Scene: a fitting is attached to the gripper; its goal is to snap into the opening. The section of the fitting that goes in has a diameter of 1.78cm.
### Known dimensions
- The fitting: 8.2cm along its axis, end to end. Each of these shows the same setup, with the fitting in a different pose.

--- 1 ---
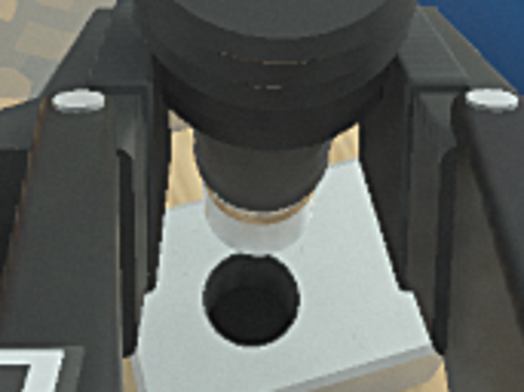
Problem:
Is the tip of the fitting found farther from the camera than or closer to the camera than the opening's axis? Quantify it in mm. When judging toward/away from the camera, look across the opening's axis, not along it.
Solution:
0.0 mm
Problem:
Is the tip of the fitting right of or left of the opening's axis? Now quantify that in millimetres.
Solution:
0.0 mm
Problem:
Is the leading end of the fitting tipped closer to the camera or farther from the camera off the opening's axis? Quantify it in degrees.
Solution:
0°
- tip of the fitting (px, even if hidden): (257, 204)
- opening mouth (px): (251, 298)
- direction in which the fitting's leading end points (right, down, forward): [-0.01, 0.52, 0.86]

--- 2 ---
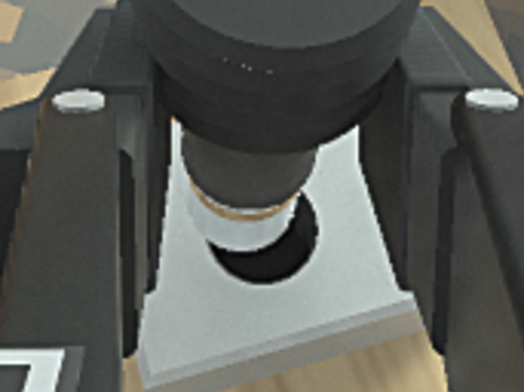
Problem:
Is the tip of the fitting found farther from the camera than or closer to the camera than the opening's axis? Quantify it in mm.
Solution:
0.3 mm farther
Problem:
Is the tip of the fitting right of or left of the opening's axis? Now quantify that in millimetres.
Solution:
3.9 mm left
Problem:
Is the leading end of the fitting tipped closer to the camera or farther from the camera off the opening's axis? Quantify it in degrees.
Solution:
4° closer
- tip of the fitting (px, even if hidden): (240, 199)
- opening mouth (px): (261, 228)
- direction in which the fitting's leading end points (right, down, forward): [-0.05, 0.50, 0.87]

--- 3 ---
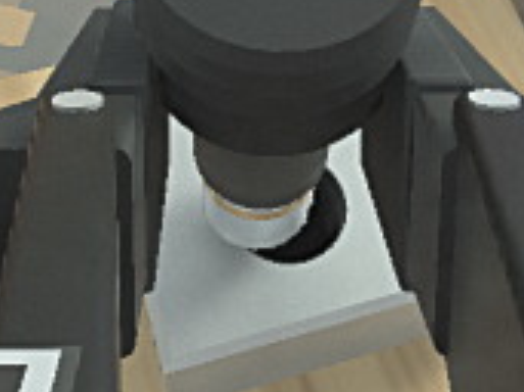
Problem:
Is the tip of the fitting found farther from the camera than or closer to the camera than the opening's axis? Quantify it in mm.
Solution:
0.6 mm closer
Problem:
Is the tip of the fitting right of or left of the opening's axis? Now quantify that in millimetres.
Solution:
5.3 mm left
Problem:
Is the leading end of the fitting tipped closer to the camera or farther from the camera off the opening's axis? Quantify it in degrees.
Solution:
2° farther
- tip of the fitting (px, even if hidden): (256, 197)
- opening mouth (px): (287, 206)
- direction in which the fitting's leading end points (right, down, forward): [-0.01, 0.49, 0.87]

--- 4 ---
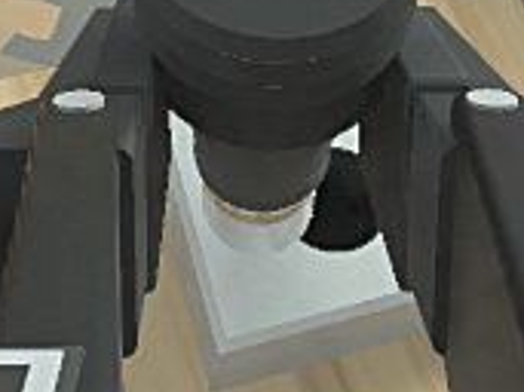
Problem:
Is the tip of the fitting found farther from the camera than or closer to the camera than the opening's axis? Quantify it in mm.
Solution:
10.2 mm closer
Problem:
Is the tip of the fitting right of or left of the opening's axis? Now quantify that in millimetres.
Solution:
11.8 mm left
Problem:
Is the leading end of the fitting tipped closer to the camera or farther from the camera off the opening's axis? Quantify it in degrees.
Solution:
1° farther
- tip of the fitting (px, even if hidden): (257, 204)
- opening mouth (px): (332, 198)
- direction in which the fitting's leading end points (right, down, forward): [-0.01, 0.52, 0.86]

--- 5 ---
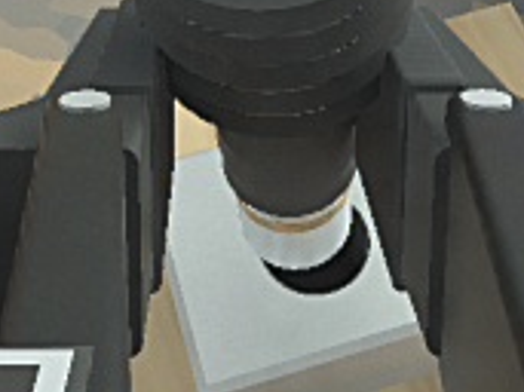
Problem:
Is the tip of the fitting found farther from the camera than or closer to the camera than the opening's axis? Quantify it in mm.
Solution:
3.6 mm closer
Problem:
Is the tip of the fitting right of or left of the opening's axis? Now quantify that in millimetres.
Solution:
3.1 mm left
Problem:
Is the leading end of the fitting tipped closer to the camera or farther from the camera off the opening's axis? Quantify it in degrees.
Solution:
1° closer
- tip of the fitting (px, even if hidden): (295, 218)
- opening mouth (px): (313, 240)
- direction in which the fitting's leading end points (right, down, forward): [0.08, 0.57, 0.82]

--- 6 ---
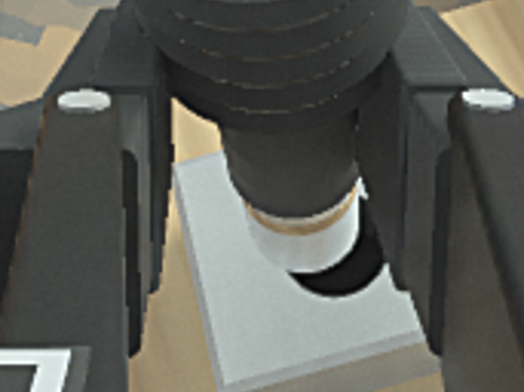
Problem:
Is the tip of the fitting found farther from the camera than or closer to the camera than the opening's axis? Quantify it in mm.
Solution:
2.2 mm closer
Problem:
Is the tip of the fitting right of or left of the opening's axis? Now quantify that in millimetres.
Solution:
3.7 mm left
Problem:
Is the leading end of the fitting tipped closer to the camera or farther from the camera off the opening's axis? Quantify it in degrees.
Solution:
5° closer
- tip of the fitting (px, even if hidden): (303, 222)
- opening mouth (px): (333, 242)
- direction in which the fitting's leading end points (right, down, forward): [0.11, 0.58, 0.81]

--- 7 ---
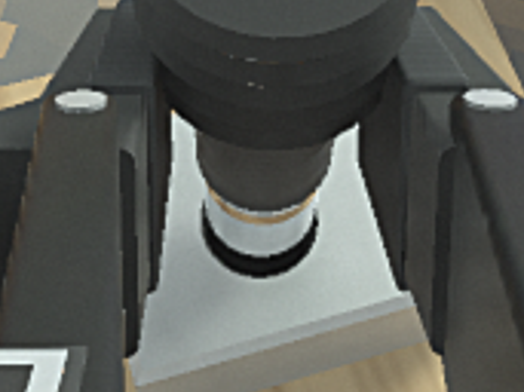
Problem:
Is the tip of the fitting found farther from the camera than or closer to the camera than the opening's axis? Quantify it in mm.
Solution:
0.1 mm farther
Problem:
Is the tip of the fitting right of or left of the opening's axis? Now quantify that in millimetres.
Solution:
0.0 mm
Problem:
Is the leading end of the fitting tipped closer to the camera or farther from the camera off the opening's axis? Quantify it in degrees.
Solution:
0°
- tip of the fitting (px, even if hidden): (260, 204)
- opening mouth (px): (259, 220)
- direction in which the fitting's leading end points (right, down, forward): [0.00, 0.52, 0.86]

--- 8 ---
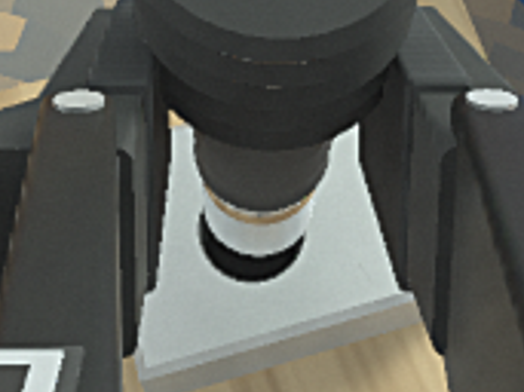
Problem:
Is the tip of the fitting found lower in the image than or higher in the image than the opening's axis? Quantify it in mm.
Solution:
2.9 mm lower
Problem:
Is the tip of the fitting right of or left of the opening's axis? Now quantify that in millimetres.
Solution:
0.5 mm right
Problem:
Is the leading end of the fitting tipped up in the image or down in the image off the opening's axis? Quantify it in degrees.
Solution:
5° down
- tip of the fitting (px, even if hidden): (257, 204)
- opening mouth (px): (251, 229)
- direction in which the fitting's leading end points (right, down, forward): [-0.01, 0.52, 0.86]
